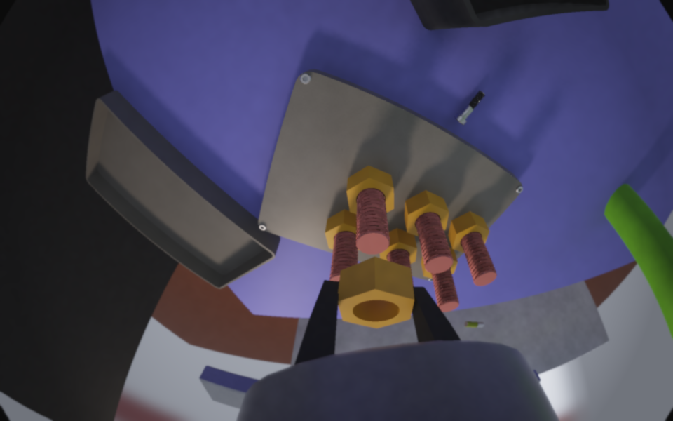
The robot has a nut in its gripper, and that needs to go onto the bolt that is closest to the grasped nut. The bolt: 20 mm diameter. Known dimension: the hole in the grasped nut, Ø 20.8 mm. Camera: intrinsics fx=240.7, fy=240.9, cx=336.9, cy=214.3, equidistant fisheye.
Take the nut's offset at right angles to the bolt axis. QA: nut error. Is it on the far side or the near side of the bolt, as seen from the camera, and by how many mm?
Near side, 3.6 mm

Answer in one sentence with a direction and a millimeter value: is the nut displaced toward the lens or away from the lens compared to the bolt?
It is displaced 3.6 mm toward the lens.

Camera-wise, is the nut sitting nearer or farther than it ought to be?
nearer

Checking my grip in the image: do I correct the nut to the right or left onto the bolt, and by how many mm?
Left, 1.0 mm

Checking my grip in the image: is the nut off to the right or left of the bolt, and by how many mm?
Right, 1.0 mm
